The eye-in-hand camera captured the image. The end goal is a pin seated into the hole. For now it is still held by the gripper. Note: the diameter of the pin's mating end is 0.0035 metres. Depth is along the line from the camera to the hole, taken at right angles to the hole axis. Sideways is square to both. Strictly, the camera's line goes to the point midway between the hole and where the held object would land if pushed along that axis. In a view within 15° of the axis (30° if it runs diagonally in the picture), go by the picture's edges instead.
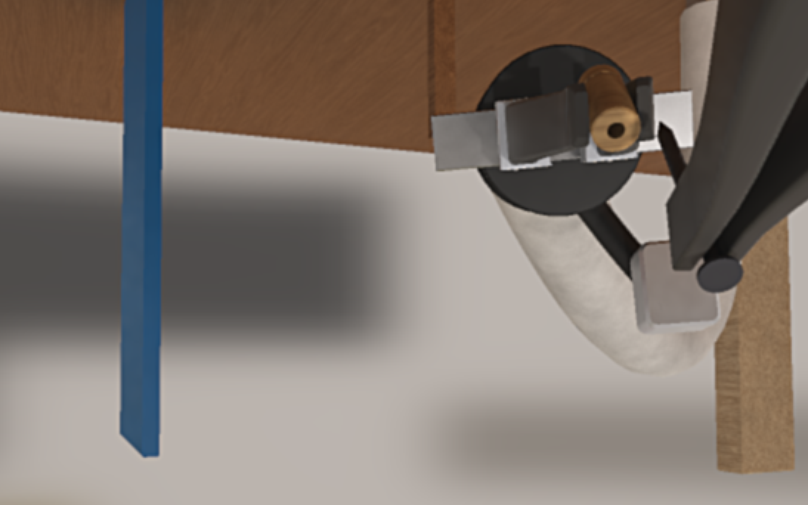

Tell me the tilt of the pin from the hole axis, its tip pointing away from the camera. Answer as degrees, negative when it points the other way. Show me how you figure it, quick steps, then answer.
If it were straight, the pin would be seen about 29° from end-on
It's seen about 33° from end-on
Its rear end leans 33 - 29 = 4° farther from the camera, so its tip points closer to the camera
Final answer: -4
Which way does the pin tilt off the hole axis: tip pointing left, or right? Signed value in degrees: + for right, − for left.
2
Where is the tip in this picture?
x=660, y=122
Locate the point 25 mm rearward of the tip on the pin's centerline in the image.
x=685, y=187
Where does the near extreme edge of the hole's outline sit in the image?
x=613, y=123
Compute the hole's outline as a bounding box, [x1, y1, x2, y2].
[607, 122, 625, 138]
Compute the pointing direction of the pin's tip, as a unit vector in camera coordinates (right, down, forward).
[0.01, -0.67, 0.74]
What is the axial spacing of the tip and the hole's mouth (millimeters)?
1.5
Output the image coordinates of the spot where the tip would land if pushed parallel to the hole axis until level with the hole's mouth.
x=658, y=119
